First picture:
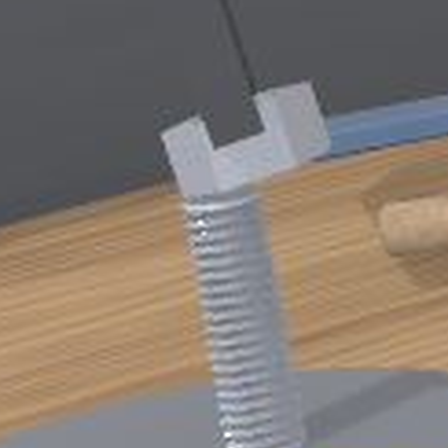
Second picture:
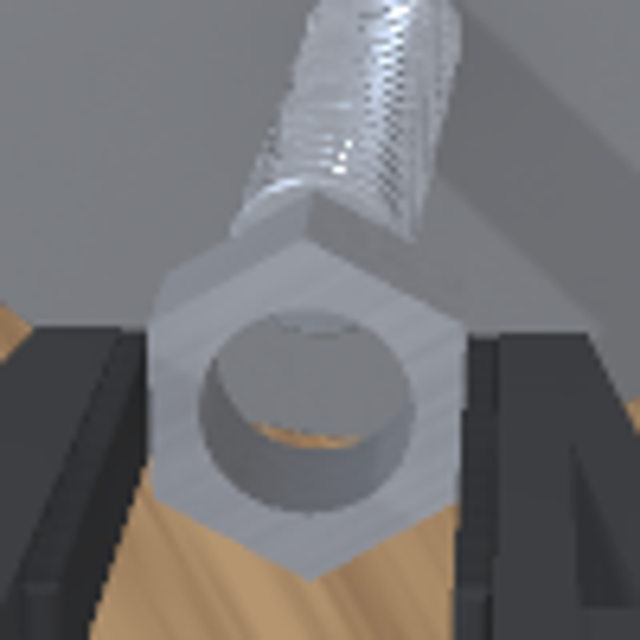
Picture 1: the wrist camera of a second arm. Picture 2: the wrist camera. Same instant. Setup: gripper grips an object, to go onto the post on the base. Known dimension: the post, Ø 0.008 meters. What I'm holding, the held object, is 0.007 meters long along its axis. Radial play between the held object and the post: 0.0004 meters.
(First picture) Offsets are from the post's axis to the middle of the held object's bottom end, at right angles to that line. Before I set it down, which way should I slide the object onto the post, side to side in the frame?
Left
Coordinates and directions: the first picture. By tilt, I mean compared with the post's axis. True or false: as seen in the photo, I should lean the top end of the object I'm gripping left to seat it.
False
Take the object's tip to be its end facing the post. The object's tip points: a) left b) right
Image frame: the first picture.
b
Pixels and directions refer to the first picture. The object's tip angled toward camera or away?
toward
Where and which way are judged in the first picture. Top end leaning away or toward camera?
away
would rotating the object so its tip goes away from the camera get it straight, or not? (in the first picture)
yes
